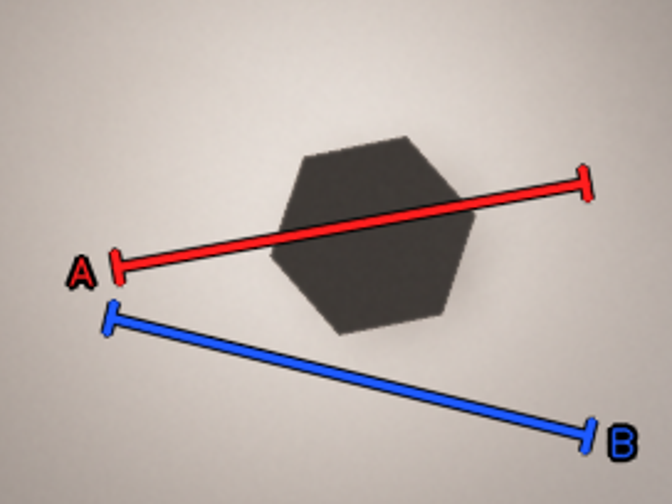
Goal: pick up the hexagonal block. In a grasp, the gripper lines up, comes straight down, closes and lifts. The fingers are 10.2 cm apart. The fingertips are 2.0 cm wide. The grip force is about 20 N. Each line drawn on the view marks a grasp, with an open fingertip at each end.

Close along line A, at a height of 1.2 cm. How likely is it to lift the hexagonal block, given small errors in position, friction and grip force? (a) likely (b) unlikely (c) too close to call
a
